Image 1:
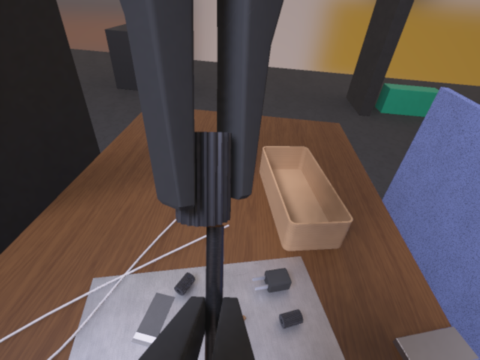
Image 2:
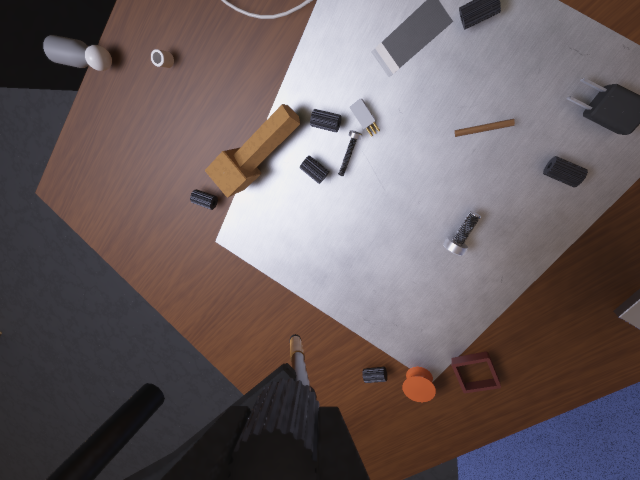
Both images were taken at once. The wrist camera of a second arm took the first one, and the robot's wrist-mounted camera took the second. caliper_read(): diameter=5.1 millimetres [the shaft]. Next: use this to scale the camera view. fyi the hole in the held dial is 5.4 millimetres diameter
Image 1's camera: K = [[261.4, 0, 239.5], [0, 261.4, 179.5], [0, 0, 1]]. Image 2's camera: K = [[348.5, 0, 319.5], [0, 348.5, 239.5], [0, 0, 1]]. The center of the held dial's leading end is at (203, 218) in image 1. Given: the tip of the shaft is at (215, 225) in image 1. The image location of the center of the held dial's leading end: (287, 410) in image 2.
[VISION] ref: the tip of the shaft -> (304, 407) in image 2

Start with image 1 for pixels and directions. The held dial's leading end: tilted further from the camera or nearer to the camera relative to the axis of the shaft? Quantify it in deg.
Further, 8.2°
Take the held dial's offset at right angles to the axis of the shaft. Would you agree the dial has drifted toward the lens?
Yes
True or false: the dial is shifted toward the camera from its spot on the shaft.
True
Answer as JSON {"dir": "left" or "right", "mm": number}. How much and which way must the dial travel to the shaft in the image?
{"dir": "right", "mm": 3.3}
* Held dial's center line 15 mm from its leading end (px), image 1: (203, 164)
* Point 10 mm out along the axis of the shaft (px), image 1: (215, 190)
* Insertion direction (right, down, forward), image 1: [-0.01, 1.00, 0.01]
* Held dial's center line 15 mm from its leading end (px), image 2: (279, 447)
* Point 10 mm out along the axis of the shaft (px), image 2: (306, 423)
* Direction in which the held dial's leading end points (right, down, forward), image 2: [0.01, 0.04, 1.00]
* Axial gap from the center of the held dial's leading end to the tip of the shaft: 2.5 mm
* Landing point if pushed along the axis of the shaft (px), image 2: (287, 407)
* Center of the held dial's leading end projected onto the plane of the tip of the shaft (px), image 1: (203, 227)
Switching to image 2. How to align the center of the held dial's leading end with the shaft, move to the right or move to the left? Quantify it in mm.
Right, 3.9 mm
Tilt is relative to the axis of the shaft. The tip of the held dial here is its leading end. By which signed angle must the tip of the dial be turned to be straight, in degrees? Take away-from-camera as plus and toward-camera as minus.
+5.8°
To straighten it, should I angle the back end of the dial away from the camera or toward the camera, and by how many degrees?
Toward the camera, 5.8 degrees
